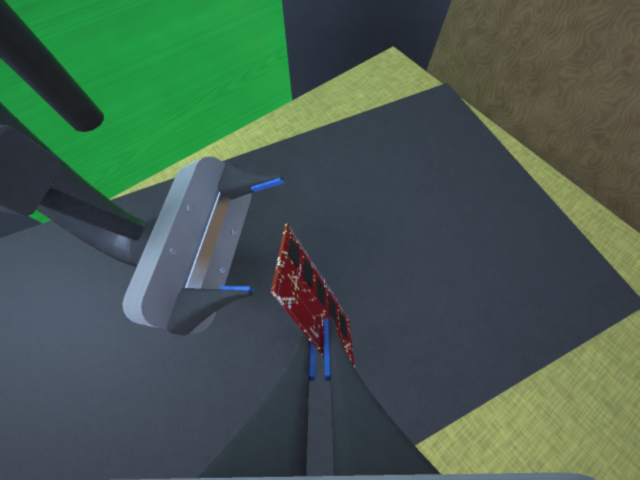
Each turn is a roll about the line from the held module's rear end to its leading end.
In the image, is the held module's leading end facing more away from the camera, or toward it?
away
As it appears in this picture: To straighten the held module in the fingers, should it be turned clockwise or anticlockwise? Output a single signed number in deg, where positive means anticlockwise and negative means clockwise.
-27
